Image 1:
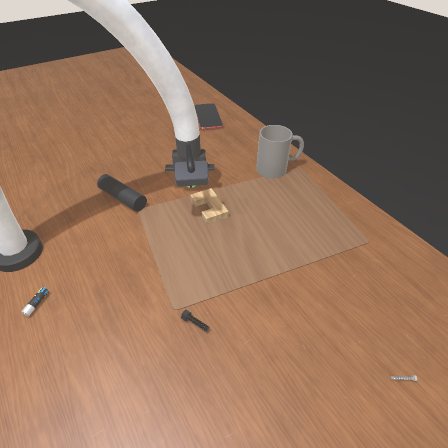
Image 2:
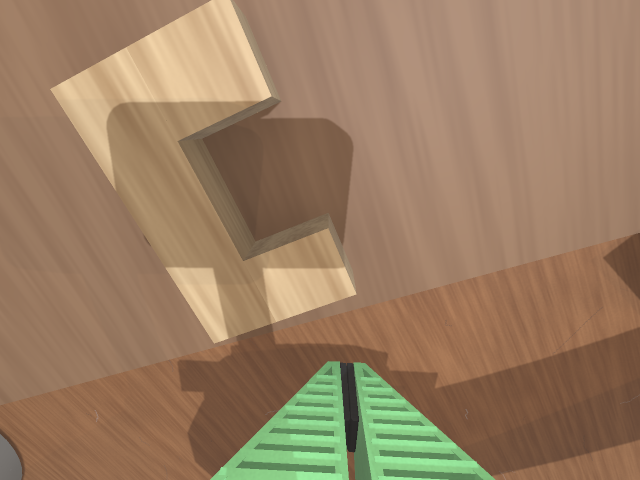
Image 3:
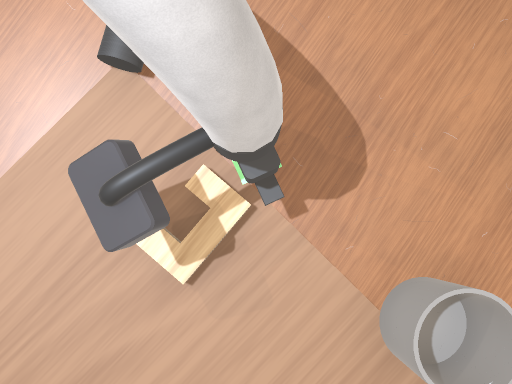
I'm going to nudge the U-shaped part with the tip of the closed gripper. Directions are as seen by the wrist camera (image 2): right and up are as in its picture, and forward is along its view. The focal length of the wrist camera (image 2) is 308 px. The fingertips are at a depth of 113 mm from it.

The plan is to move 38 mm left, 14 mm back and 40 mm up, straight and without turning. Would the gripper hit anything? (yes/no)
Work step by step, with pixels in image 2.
Path of the gripper's tip: [345, 377] to [231, 271]
Height above the table: 12 mm to 12 mm
After 25 mm, a finger hits the U-shaped part at [271, 321].
Answer: yes
